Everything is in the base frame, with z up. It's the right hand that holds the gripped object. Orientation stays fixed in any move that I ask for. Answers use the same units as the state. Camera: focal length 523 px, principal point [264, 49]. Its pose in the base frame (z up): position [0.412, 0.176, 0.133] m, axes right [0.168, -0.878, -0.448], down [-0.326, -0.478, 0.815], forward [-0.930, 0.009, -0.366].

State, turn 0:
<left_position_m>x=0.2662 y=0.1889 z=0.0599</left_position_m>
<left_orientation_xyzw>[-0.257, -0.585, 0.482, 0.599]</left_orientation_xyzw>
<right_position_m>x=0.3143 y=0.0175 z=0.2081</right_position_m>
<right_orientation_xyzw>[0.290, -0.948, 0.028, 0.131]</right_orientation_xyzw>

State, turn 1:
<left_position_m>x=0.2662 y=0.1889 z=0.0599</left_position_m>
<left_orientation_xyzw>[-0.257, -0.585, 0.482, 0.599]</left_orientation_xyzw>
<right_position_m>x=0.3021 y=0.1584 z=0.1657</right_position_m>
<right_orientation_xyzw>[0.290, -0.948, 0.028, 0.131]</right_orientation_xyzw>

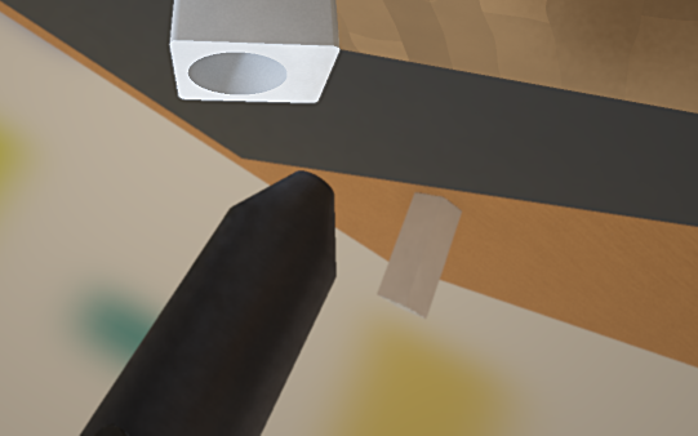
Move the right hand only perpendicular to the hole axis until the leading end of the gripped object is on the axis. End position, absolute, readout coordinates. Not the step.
x=0.2918 y=0.1736 z=0.1747

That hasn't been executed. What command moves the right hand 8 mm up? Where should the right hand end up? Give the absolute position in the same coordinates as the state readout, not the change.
x=0.3021 y=0.1584 z=0.1737
